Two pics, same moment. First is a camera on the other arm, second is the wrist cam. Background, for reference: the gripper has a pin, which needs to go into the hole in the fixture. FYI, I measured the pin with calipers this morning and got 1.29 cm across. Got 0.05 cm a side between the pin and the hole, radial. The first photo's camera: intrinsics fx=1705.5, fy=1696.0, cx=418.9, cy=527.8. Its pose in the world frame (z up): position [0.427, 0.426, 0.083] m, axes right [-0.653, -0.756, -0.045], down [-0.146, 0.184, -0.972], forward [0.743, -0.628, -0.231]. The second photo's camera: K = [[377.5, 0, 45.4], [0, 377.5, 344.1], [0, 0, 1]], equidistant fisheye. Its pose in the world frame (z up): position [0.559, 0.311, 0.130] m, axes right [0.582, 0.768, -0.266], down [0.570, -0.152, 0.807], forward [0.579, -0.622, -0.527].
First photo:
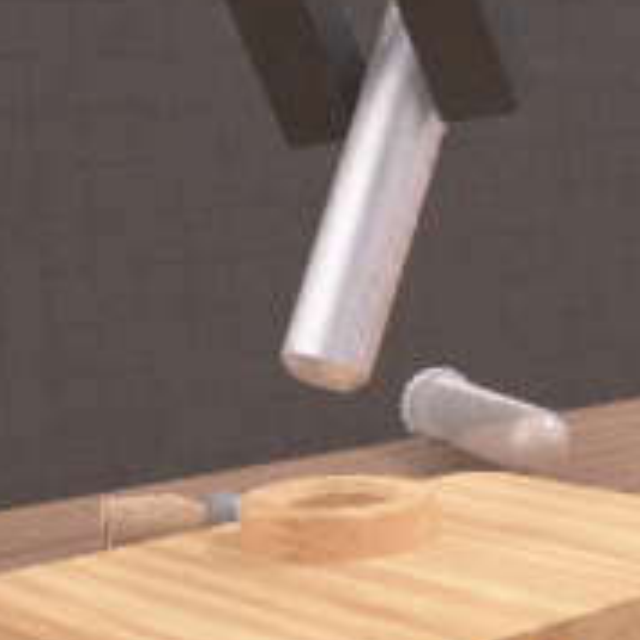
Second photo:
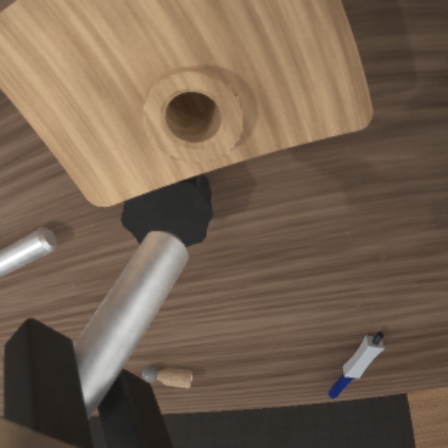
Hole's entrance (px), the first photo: (336, 494)
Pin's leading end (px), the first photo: (320, 380)
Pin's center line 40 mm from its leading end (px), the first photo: (400, 119)
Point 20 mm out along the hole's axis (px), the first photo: (327, 334)
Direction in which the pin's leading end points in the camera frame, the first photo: [-0.28, 0.95, -0.11]
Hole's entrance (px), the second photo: (193, 119)
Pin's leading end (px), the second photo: (170, 243)
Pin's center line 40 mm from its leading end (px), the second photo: (91, 365)
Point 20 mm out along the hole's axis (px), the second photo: (197, 154)
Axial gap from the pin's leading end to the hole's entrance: 9.7 mm
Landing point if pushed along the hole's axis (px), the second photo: (171, 222)
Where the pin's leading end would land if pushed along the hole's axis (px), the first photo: (324, 448)

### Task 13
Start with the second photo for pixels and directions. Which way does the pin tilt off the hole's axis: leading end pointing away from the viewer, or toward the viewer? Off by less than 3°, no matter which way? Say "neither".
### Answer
Toward

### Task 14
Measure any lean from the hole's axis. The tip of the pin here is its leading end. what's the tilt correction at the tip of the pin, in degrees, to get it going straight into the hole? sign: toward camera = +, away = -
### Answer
-14°

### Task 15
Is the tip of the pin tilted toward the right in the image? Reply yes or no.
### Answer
yes

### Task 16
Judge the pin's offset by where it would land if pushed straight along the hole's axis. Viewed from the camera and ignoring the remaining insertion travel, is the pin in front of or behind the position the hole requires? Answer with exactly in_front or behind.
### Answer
behind

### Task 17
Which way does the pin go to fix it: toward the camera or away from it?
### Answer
Toward the camera, 31.8 mm.

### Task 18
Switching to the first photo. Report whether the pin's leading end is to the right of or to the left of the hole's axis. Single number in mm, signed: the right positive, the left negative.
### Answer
-1.2
